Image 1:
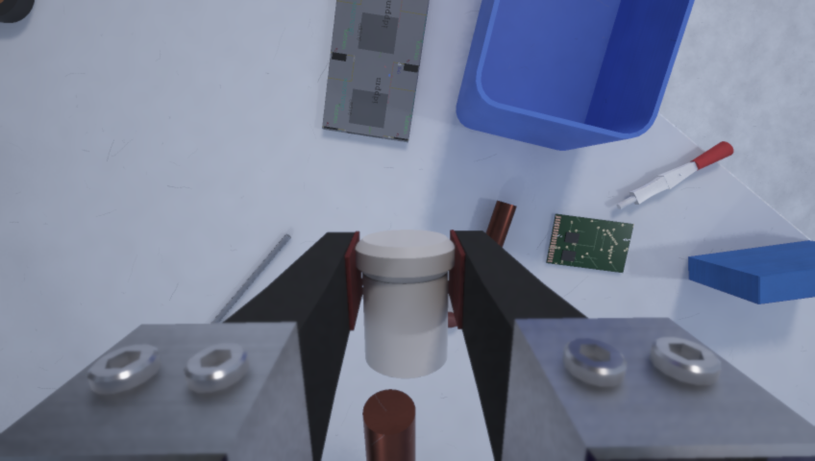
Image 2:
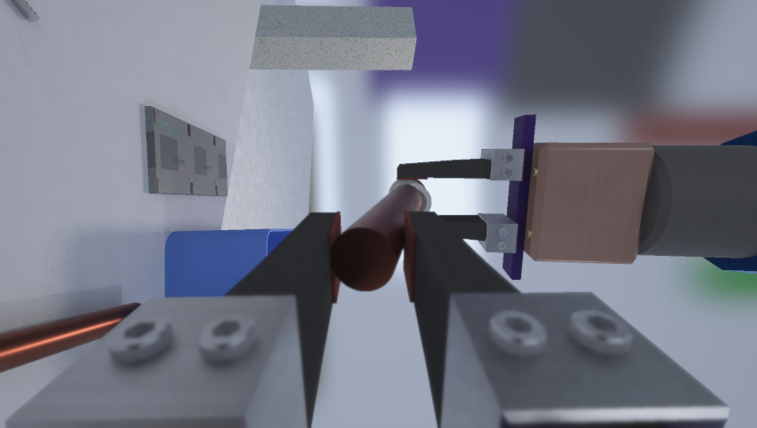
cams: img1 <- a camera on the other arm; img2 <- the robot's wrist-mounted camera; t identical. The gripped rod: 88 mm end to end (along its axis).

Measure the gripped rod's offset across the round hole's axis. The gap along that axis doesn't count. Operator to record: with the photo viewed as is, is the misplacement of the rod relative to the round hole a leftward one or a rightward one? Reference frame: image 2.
Leftward
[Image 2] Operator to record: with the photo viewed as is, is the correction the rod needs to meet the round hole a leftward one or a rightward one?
Rightward
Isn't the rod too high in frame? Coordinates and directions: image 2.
Yes
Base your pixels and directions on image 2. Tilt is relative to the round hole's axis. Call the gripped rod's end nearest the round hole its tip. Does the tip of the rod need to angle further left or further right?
Further left
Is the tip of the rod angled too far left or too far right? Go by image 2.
Too far right
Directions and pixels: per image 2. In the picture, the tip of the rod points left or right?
right
